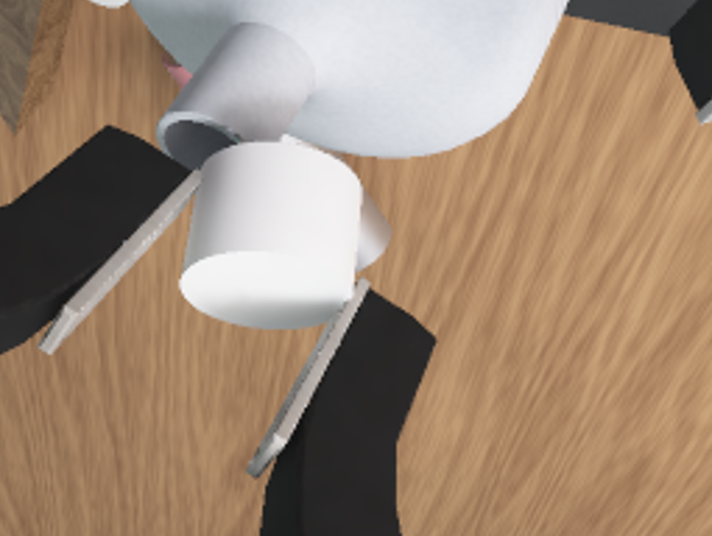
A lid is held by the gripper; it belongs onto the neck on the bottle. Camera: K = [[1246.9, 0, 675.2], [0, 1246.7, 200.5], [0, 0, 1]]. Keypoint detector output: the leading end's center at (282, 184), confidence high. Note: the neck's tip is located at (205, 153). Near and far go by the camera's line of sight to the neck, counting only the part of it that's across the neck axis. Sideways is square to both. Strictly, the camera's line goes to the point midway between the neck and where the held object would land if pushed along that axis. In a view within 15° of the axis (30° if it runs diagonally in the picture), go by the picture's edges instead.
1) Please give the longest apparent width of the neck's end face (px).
112 px

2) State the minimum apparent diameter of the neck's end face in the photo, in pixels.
62 px

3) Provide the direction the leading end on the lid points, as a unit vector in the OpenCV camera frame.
[-0.06, -0.84, 0.53]

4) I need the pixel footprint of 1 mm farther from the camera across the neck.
6.1

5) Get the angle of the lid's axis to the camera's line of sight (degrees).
57°

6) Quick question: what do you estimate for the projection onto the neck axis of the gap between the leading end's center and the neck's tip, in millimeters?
2.5 mm

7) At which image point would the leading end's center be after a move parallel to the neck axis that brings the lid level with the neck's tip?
(293, 165)

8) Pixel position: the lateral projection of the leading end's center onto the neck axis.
(193, 170)

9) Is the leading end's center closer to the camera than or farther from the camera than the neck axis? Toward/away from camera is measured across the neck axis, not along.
closer

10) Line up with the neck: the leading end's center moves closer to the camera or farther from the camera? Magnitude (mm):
farther, 5.4 mm

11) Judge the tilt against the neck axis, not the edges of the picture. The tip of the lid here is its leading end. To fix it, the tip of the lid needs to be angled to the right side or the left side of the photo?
It needs to be angled to the right side.

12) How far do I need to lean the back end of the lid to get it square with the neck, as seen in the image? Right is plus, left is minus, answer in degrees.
-19°
